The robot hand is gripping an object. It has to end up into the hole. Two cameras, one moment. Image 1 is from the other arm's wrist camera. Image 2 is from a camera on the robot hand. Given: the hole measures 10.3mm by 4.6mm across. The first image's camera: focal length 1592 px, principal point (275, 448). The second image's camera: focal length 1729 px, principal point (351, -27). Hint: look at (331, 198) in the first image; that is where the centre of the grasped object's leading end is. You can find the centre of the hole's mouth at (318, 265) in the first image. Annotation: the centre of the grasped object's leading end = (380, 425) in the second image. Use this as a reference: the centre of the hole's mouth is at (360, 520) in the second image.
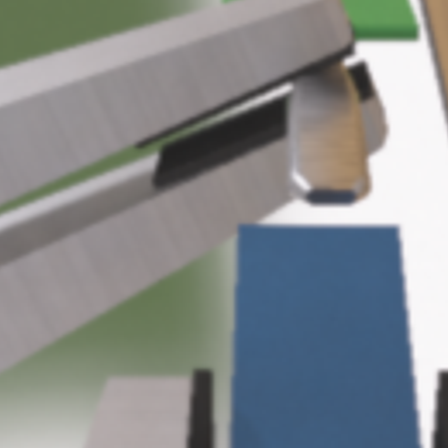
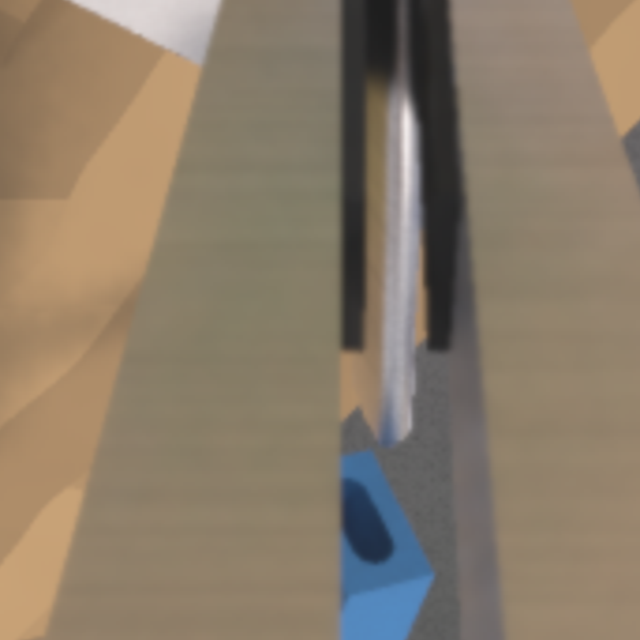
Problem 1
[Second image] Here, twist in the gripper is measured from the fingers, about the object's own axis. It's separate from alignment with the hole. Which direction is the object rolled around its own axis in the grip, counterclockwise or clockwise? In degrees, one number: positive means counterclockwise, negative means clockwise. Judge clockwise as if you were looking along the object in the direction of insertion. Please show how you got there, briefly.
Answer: Across its leading end, its midline runs from (371, 428) to (389, 421)
Square in the fingers, that would run from (370, 425) to (390, 425)
So it's rolled about 24° counterclockwise
=> 24
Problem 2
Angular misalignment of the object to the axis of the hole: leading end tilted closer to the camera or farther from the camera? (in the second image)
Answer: farther
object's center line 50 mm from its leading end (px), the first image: (322, 81)
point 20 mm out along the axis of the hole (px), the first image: (314, 157)
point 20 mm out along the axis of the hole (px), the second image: (411, 390)
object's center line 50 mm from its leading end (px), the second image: (389, 54)
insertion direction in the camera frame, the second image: [-0.24, 0.79, 0.57]
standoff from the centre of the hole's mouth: 13.1 mm
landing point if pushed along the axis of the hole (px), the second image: (348, 508)
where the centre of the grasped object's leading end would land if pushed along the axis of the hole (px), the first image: (334, 271)
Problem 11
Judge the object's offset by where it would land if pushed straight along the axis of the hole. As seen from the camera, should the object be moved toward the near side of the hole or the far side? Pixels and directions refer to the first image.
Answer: near
